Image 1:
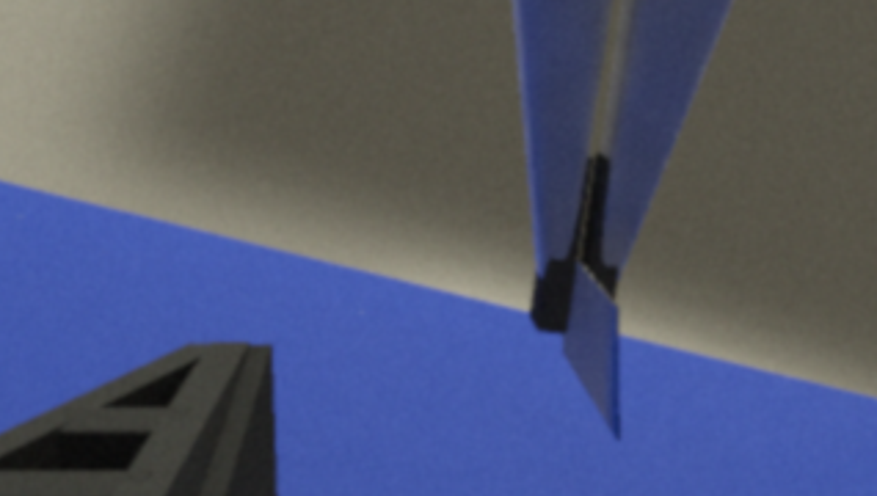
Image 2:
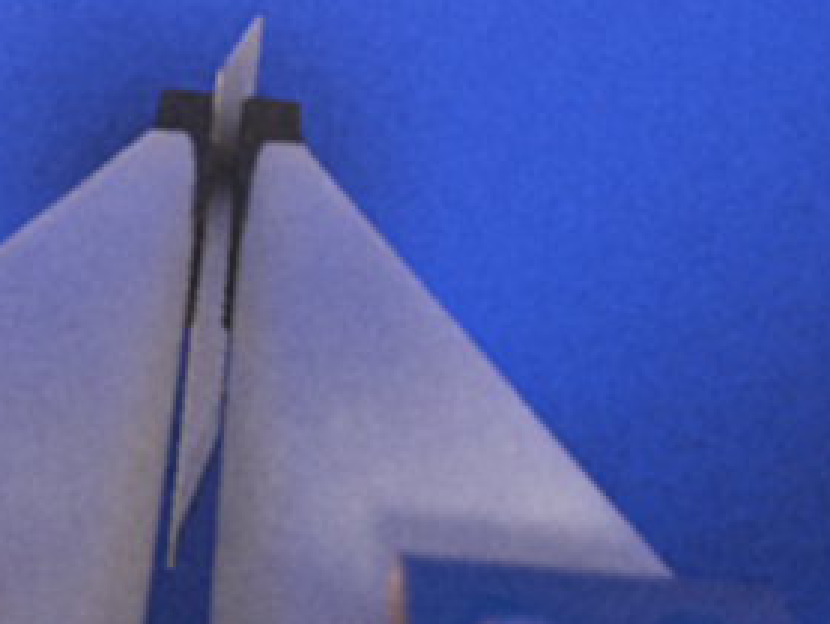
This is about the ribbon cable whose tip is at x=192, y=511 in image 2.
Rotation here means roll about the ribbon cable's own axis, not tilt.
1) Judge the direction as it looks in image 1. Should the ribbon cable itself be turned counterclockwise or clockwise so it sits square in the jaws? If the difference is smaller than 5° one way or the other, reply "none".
Clockwise
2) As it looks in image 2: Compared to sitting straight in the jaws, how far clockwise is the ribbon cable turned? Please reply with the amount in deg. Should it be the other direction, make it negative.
9
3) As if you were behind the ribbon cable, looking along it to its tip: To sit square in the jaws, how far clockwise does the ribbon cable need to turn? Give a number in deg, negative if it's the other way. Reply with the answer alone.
-9
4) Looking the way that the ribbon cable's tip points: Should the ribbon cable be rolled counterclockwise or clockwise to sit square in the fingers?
Counterclockwise
